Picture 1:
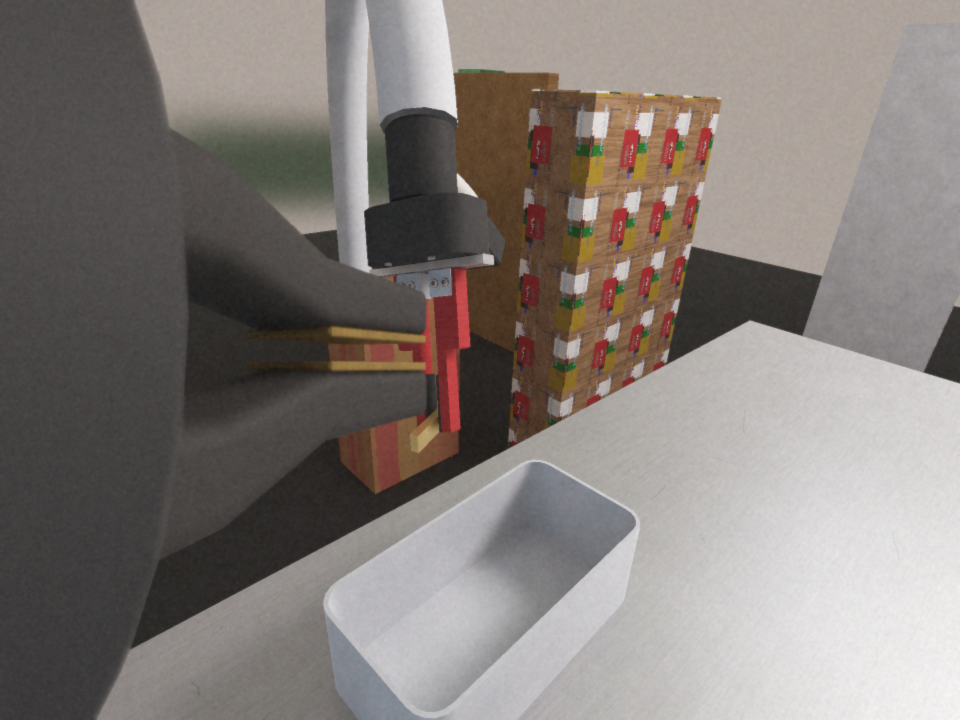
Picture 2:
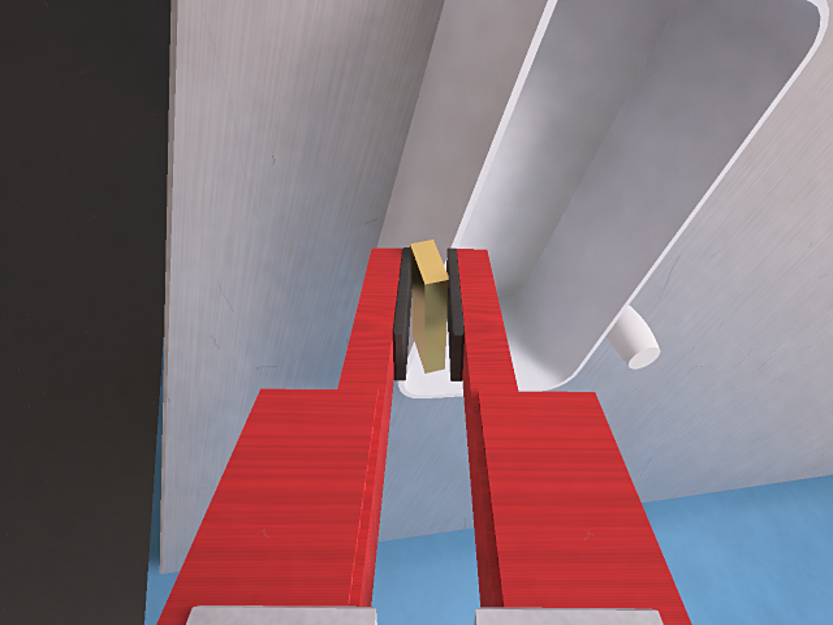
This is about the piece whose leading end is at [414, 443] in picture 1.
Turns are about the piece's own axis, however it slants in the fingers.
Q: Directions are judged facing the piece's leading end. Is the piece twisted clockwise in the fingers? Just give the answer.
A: yes
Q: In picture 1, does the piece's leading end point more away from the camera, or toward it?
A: toward
